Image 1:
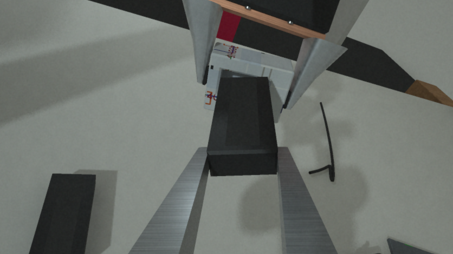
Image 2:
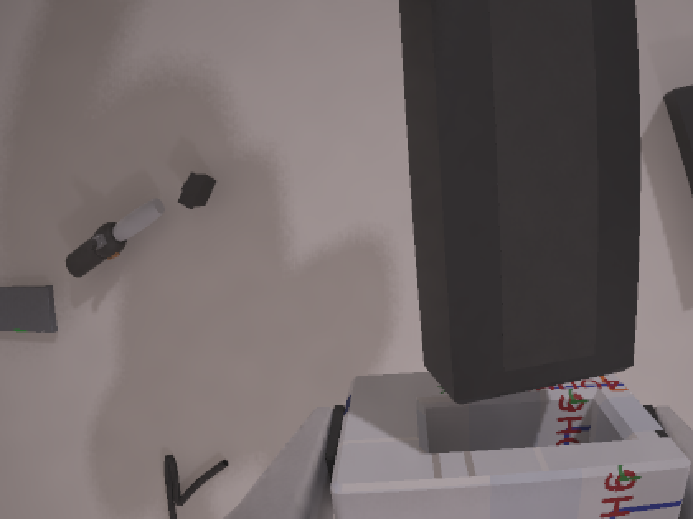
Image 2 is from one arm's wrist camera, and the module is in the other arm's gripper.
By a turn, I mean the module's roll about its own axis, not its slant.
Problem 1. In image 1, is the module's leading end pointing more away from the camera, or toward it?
away
